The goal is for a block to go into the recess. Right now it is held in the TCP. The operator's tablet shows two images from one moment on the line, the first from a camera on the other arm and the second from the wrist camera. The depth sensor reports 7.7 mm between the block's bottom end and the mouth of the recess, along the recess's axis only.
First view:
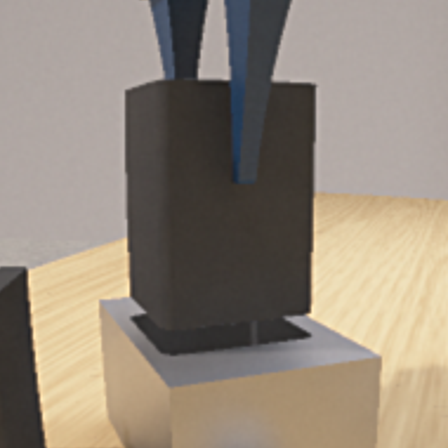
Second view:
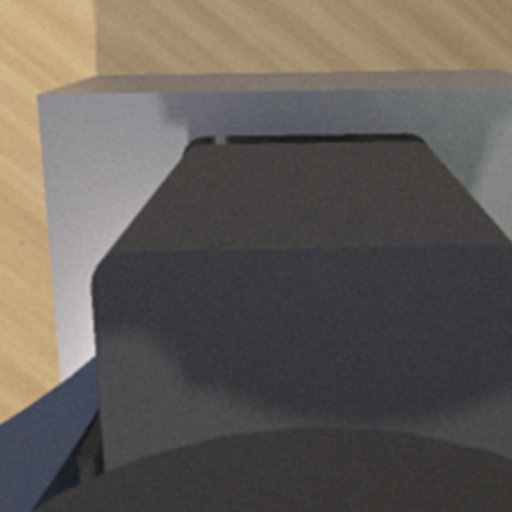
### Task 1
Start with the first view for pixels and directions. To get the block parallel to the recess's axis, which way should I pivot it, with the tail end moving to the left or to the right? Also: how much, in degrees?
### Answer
0°
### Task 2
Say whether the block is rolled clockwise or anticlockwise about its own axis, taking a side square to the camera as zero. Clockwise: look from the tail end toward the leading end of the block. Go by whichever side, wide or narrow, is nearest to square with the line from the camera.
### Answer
Anticlockwise
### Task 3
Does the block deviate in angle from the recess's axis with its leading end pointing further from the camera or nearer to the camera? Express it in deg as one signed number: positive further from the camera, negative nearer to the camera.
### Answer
0
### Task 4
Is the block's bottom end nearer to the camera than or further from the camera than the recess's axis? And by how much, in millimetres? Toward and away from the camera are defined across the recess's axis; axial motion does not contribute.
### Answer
0.4 mm nearer
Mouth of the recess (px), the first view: [216, 325]
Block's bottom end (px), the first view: [216, 303]
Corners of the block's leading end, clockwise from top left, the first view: [127, 295], [255, 282], [316, 314], [164, 332]
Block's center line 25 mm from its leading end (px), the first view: [215, 229]
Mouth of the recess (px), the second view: [308, 255]
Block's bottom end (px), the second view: [310, 266]
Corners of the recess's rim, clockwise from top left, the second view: [180, 136], [431, 132], [428, 366], [191, 371]
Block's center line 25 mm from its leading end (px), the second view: [311, 310]
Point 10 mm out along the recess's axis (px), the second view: [308, 269]
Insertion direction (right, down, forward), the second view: [-0.02, -0.21, 0.98]
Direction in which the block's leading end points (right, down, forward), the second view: [-0.02, -0.22, 0.98]
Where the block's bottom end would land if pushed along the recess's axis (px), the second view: [310, 255]
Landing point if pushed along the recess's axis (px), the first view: [216, 326]
